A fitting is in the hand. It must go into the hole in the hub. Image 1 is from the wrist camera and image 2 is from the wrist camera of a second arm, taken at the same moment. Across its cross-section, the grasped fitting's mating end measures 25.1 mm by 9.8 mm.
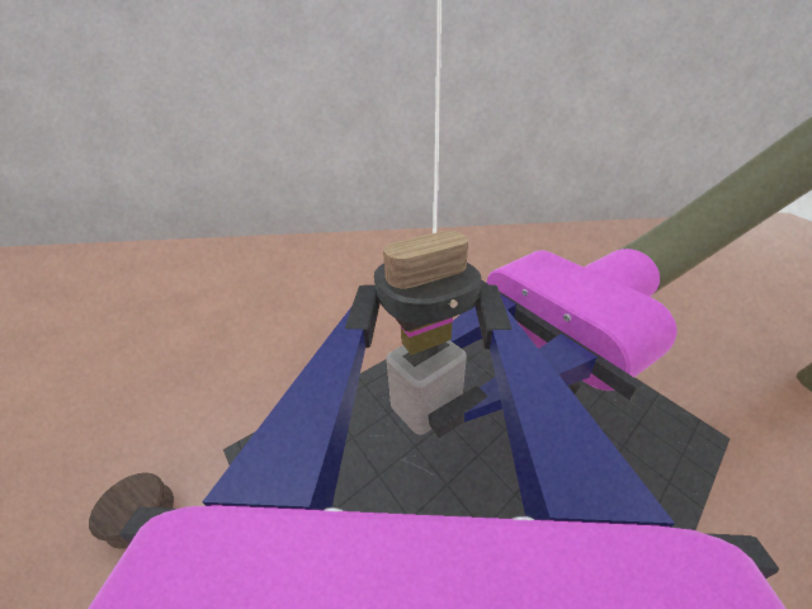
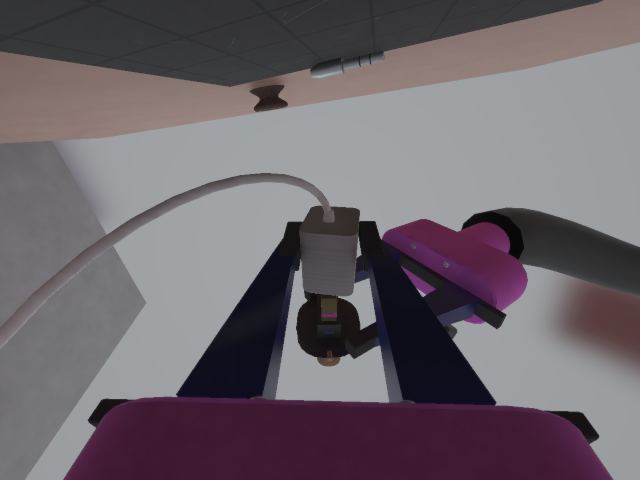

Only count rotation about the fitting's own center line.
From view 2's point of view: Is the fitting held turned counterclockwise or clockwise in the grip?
Clockwise
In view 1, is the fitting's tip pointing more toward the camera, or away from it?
Away
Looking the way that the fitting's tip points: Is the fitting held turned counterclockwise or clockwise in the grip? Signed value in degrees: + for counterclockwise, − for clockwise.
30
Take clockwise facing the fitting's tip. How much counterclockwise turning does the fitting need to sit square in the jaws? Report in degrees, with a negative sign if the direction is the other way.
30
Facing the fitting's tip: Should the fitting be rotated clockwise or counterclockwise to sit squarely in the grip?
Counterclockwise
